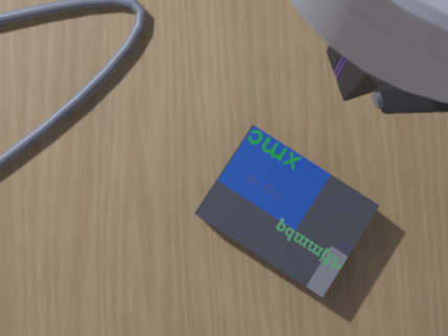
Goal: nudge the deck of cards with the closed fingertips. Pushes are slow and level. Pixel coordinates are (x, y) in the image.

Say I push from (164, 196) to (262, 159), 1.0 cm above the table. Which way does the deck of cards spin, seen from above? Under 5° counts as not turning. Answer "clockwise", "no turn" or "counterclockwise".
clockwise
